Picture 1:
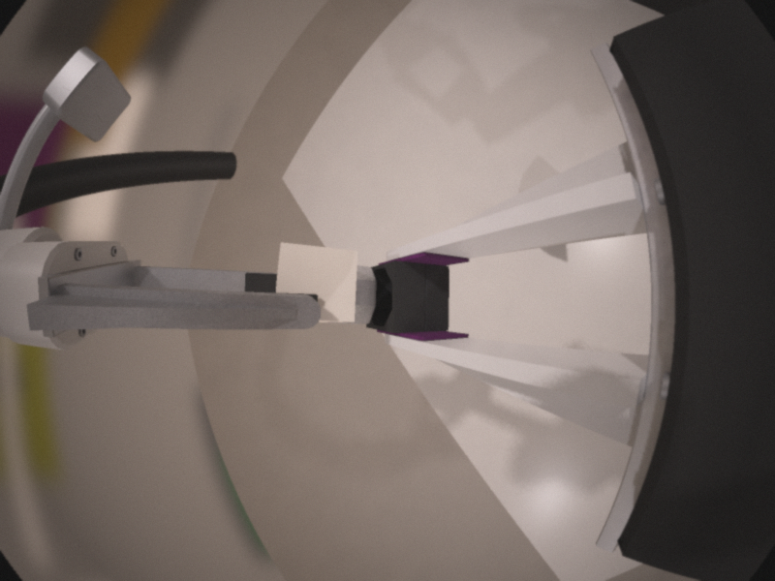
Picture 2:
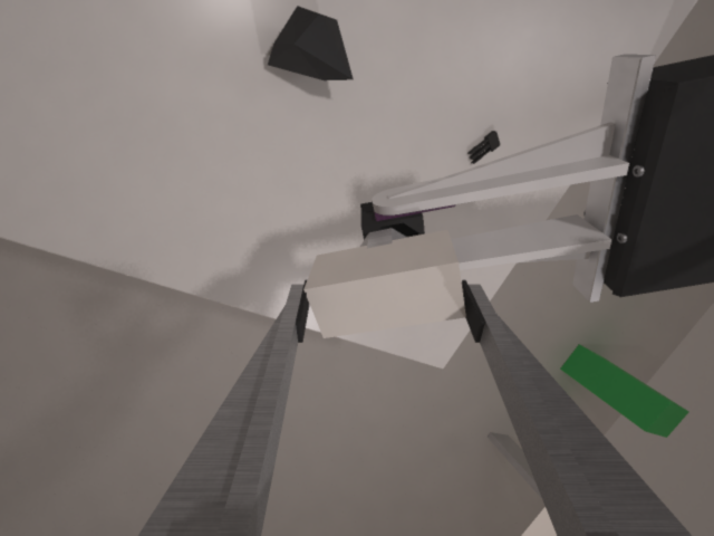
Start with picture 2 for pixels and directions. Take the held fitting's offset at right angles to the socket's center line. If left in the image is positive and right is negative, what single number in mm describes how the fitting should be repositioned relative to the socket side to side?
-5.0 mm
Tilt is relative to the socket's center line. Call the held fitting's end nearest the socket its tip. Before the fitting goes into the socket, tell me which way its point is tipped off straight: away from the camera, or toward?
Away
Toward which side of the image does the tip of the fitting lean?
Right
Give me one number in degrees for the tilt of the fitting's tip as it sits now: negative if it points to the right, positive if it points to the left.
-4°
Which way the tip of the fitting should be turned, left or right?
It should be turned to the left.
